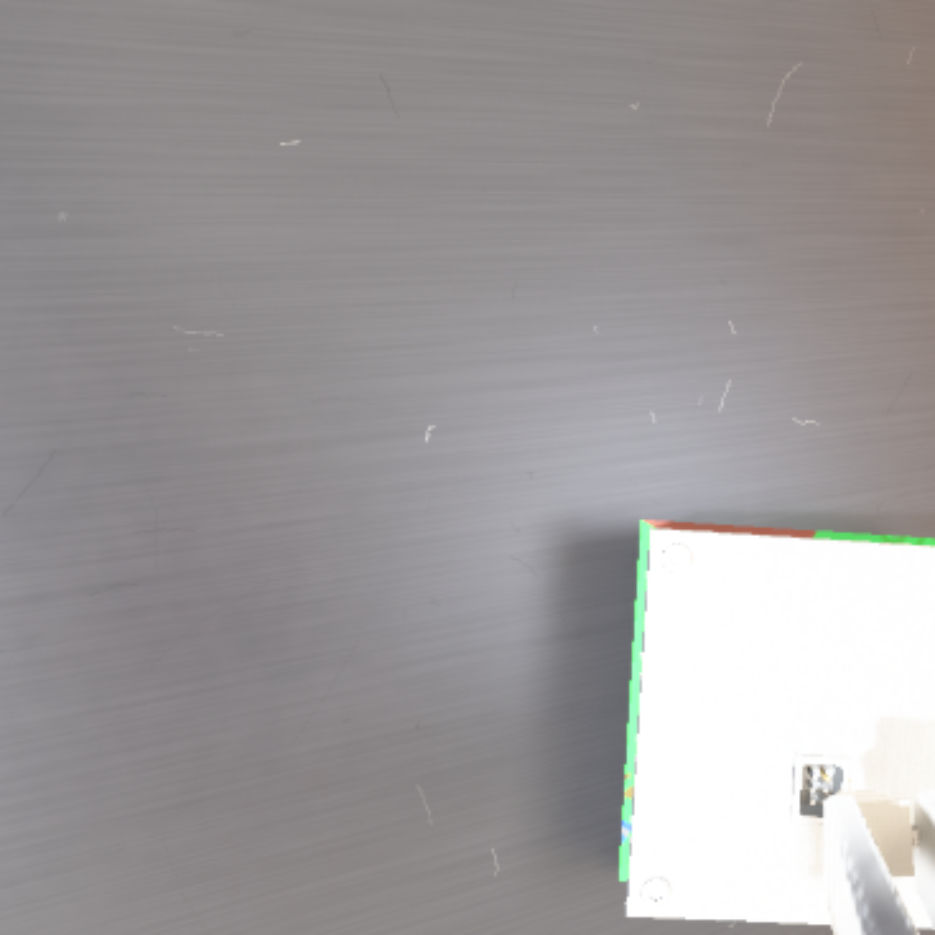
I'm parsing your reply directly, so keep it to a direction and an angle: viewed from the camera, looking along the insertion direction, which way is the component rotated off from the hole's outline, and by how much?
counterclockwise 6.0°
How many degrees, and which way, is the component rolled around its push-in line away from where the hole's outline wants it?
6.0° counterclockwise.
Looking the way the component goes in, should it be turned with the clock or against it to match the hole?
With it
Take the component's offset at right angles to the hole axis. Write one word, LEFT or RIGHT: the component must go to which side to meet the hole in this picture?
LEFT
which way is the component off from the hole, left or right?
right
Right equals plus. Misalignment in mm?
3 mm
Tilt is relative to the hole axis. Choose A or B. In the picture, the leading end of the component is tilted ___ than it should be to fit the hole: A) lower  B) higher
A
